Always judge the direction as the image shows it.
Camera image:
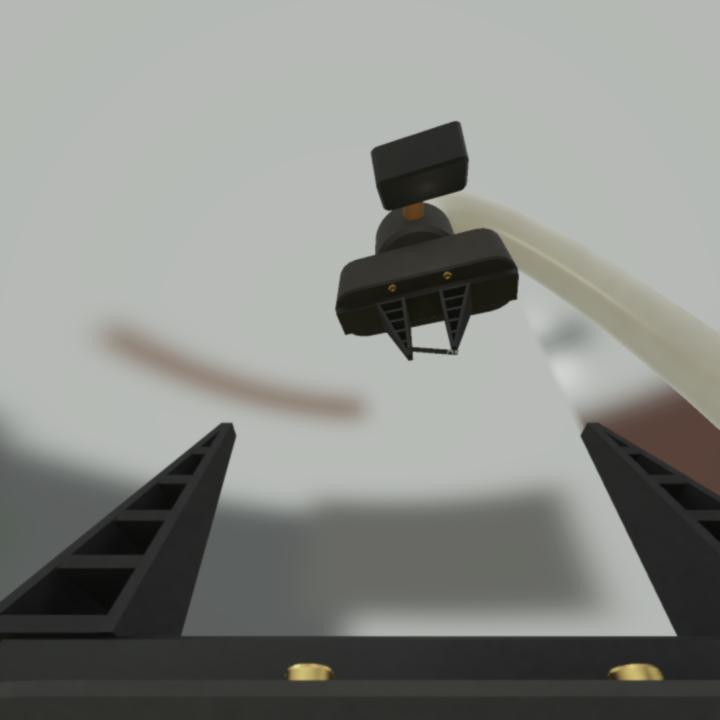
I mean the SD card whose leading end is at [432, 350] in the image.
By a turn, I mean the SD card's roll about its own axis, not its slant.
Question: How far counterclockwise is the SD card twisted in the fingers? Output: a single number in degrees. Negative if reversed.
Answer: -15
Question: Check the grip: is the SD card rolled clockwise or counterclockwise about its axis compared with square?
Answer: clockwise
